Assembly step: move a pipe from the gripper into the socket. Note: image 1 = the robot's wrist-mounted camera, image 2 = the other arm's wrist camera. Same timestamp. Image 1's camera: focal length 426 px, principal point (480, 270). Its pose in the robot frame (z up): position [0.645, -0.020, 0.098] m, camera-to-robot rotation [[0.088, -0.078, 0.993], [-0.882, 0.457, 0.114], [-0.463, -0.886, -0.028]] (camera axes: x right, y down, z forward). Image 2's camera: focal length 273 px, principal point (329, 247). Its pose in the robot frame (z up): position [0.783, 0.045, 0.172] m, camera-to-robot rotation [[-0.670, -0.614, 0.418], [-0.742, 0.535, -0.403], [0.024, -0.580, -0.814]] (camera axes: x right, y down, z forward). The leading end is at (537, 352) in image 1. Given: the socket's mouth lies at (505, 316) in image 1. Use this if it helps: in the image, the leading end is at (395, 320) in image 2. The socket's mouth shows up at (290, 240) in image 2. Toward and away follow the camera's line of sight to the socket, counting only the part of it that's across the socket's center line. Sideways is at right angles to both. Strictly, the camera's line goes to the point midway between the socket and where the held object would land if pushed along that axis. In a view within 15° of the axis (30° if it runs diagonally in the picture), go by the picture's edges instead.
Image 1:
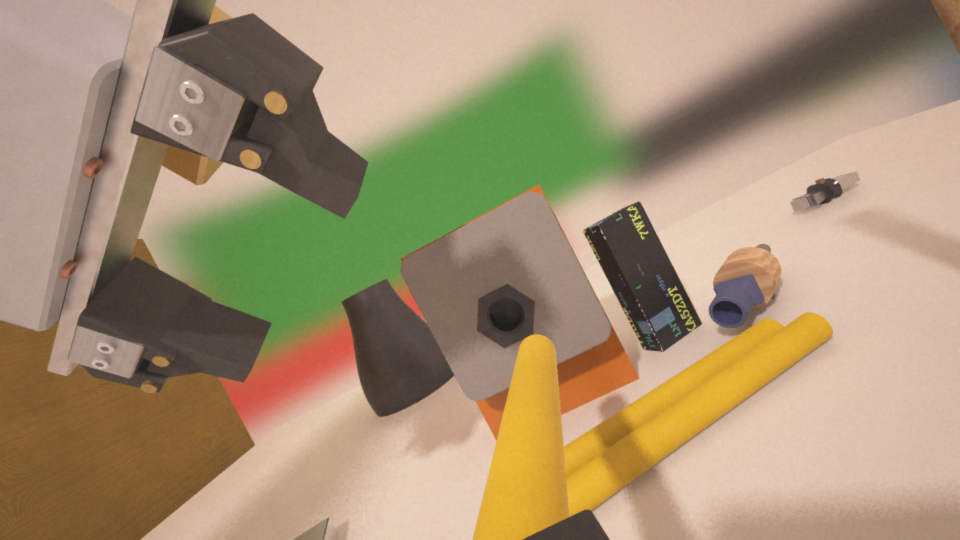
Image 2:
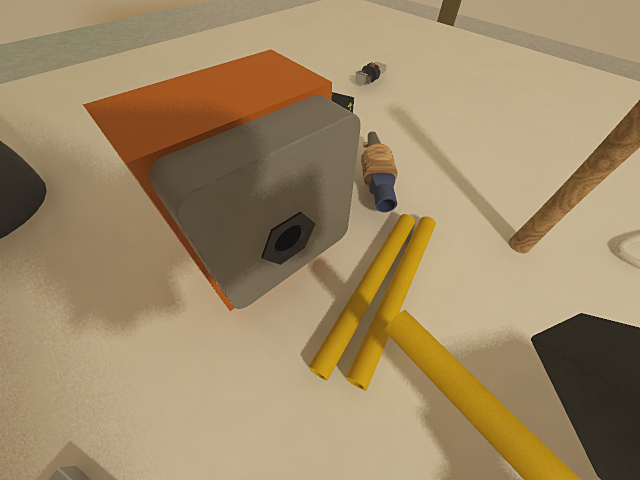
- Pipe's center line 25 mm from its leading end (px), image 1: (535, 375)
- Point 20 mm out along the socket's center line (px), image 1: (504, 324)
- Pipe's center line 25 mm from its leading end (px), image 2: (442, 368)
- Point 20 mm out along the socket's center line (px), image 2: (317, 267)
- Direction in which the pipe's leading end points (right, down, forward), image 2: [-0.63, -0.62, 0.47]
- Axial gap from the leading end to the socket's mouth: 59 mm
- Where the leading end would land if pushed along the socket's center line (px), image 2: (307, 238)
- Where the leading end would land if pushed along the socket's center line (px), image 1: (531, 320)
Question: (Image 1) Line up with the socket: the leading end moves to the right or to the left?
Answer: Left
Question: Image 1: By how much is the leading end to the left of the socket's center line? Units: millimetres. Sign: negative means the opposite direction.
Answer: -13
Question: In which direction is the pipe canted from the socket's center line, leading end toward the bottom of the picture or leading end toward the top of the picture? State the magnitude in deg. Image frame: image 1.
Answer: 0°
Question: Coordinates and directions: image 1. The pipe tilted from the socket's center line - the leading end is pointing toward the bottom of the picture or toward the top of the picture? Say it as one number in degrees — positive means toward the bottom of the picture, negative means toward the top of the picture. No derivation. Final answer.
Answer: 0
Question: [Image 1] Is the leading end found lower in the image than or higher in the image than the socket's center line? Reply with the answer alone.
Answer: Lower
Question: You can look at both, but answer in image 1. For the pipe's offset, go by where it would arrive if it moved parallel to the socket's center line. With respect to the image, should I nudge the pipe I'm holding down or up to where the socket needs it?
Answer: up
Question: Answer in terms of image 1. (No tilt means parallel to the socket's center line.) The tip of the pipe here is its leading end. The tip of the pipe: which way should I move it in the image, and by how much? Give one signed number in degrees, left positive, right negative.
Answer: 4°
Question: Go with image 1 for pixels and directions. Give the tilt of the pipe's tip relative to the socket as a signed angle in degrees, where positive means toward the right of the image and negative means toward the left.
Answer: +4°
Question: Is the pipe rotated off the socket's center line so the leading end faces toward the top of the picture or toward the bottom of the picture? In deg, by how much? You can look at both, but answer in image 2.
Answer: 2° up
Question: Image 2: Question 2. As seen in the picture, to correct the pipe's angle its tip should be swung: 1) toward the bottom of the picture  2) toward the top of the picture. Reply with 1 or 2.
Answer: 1
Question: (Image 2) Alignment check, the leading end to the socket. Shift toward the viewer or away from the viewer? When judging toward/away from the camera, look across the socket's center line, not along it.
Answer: Toward
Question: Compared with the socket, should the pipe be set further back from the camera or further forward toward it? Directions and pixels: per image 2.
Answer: Further forward
